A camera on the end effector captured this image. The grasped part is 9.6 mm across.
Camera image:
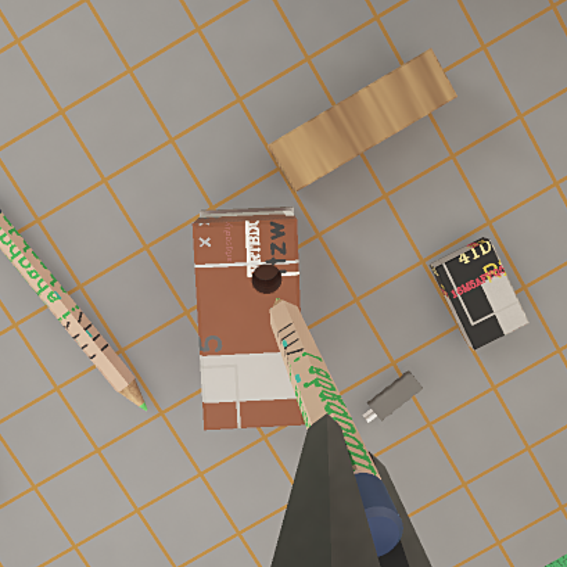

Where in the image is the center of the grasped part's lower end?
(277, 299)

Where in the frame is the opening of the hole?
(266, 279)

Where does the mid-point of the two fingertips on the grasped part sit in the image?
(346, 442)

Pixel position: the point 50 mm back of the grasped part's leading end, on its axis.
(307, 371)

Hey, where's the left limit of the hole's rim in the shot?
(251, 279)

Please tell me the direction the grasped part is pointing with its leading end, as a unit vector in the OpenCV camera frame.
[-0.14, -0.25, 0.96]

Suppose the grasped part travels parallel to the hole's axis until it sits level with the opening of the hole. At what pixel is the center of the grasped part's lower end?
(276, 295)

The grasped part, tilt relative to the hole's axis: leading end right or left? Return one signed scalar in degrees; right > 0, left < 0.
-6

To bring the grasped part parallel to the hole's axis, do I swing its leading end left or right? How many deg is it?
right, 6°

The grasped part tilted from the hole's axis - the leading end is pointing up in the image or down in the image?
up

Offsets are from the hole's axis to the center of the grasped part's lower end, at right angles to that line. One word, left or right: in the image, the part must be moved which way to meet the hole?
left

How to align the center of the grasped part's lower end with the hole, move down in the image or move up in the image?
up

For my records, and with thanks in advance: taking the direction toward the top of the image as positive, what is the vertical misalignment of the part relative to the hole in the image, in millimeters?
-5 mm
